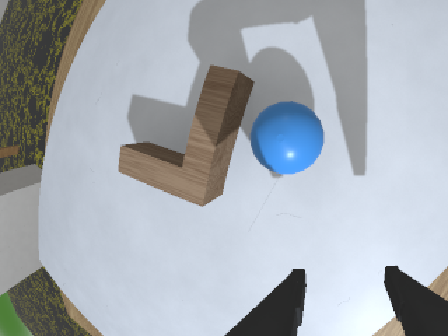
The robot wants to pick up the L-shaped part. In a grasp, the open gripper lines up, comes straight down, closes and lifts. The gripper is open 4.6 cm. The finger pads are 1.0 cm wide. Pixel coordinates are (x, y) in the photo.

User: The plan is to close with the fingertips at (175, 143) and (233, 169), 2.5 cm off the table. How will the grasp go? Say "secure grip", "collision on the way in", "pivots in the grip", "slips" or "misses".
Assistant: secure grip
